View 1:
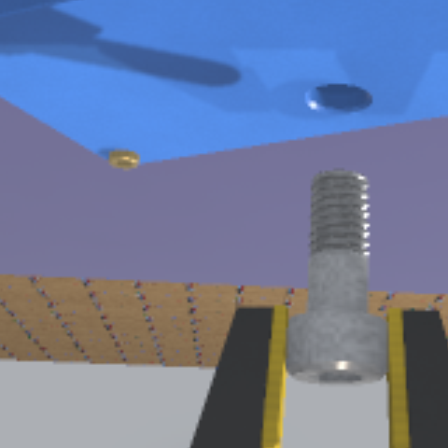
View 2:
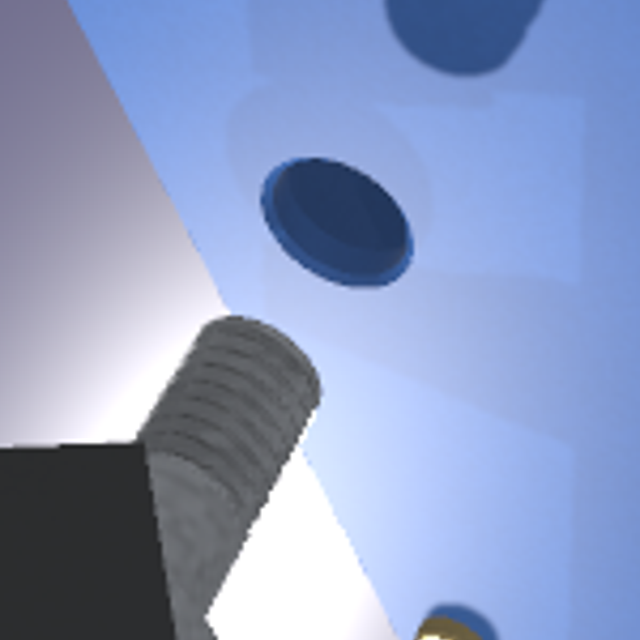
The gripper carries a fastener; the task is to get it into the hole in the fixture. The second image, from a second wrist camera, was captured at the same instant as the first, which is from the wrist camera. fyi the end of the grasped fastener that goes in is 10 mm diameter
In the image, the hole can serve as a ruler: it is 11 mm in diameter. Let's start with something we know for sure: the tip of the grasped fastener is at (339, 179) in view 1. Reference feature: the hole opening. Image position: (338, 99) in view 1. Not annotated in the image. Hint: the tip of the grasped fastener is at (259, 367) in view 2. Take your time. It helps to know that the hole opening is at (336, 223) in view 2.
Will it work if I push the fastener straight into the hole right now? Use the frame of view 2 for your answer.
Yes. It's lined up and straight, so push it straight in.
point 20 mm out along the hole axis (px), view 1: (336, 208)
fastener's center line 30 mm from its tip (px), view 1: (336, 371)
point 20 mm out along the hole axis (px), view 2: (227, 411)
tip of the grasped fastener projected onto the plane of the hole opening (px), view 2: (339, 228)
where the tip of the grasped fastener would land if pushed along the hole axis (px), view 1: (341, 98)
